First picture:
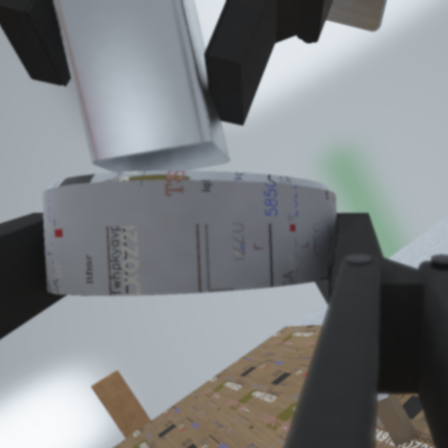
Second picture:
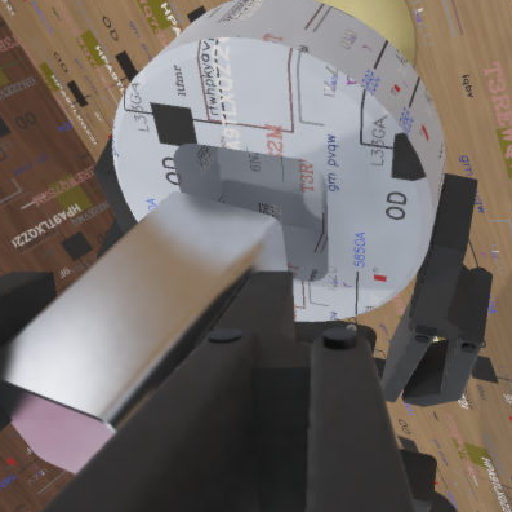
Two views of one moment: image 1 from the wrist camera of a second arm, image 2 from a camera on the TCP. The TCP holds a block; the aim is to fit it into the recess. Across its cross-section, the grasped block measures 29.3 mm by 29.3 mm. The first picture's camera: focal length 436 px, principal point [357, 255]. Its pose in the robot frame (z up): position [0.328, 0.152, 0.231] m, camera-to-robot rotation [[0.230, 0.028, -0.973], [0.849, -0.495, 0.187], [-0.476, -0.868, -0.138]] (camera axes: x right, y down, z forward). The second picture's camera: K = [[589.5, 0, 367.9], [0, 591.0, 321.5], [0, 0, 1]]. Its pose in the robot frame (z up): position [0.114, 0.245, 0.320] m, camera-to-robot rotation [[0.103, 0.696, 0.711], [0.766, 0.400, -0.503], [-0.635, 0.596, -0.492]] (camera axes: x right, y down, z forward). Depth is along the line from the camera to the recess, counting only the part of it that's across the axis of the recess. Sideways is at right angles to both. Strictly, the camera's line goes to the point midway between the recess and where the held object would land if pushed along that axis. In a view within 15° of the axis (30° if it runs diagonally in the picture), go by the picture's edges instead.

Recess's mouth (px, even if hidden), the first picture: [190, 189]
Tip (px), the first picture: [169, 163]
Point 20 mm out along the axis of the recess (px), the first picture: [187, 119]
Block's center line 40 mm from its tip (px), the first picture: [135, 15]
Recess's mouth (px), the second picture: [254, 218]
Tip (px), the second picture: [233, 253]
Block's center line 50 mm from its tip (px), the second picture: [93, 415]
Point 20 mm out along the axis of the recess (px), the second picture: [223, 273]
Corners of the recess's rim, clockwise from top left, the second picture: [168, 139], [326, 162], [328, 285], [197, 262]
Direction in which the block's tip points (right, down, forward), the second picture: [0.38, -0.67, 0.63]
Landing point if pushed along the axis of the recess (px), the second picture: [243, 235]
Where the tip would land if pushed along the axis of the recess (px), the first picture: [170, 187]
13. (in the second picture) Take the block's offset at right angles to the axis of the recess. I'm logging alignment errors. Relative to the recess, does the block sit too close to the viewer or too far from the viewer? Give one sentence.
It sits too far from the viewer.
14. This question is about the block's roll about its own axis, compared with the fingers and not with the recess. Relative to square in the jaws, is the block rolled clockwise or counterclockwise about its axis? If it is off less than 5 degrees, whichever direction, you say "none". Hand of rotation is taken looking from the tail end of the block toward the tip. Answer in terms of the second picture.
none
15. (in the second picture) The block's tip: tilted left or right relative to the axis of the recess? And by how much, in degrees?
Right, 8.9 degrees
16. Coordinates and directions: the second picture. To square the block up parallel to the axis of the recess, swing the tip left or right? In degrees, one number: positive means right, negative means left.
-8.9
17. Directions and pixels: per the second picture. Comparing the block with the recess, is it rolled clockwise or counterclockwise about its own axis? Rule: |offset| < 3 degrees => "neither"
neither
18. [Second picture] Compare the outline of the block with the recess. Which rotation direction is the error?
Counterclockwise
